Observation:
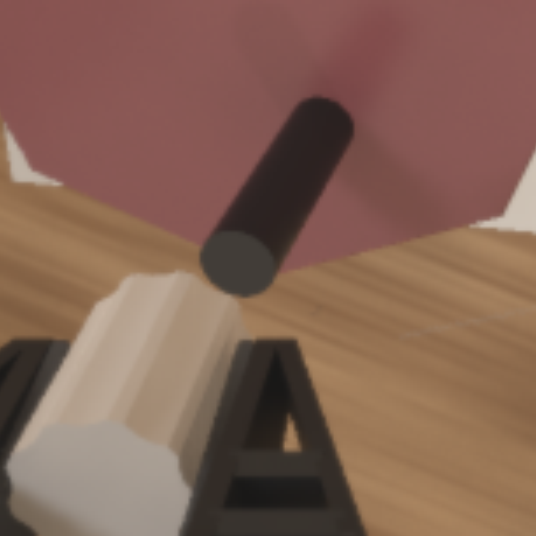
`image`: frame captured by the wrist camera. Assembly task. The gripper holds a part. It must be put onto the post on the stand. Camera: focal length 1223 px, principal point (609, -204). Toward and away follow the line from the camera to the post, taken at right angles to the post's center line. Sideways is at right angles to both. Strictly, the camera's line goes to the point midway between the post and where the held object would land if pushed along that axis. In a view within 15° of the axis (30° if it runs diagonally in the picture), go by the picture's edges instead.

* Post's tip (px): (237, 264)
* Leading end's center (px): (173, 334)
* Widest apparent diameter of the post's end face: 79 px
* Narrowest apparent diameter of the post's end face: 62 px
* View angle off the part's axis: 45°
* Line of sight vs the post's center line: 45°
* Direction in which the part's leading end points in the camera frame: [0.00, -0.31, 0.95]
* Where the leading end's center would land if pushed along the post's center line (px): (271, 180)

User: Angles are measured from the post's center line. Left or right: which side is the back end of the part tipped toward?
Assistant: Right

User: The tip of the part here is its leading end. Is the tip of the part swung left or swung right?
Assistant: It's swung left.

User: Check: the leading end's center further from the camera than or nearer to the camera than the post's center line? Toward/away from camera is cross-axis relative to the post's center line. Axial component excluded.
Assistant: Nearer
